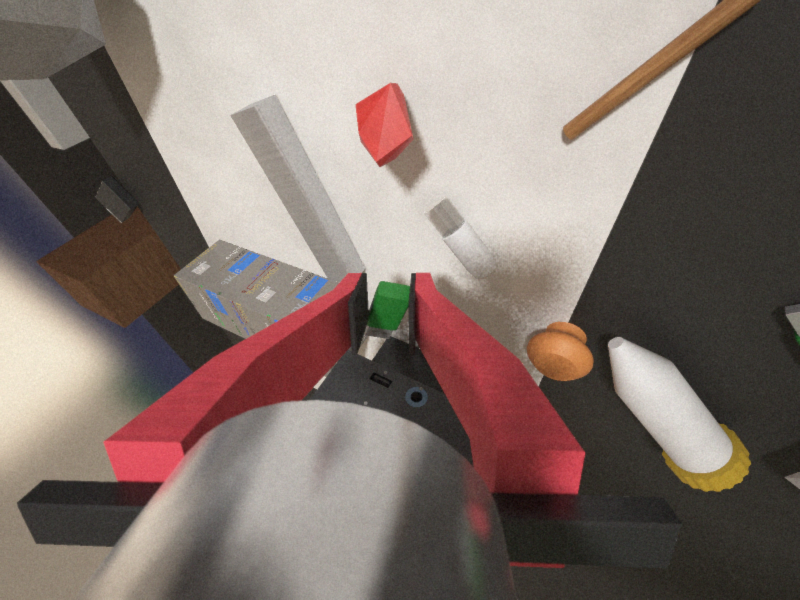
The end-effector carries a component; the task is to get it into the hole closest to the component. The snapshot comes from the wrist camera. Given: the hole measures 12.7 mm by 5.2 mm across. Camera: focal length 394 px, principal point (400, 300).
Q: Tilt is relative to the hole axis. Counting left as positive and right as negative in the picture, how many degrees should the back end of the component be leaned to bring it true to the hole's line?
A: 14°
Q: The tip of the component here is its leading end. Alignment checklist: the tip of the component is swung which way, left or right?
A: left
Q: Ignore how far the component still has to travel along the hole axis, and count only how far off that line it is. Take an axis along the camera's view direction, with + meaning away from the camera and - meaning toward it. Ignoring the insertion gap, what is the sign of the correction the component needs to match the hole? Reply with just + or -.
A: -
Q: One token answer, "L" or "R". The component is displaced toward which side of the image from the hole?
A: R
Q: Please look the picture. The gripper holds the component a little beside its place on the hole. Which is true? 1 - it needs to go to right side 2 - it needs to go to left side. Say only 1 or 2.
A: 2
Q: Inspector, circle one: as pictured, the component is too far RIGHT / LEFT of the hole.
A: Right
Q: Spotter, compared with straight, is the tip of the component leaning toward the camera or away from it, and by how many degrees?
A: Away from the camera, 12°
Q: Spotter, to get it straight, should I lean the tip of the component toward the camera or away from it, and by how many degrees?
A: Toward the camera, 12°
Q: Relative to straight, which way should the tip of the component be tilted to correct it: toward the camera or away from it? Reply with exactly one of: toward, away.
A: toward
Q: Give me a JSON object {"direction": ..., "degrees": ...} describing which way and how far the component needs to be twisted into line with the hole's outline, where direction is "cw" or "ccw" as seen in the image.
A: {"direction": "cw", "degrees": 26}
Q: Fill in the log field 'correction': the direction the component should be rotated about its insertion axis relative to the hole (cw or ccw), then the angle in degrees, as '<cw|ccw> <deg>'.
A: cw 26
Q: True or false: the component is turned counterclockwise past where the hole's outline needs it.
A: True
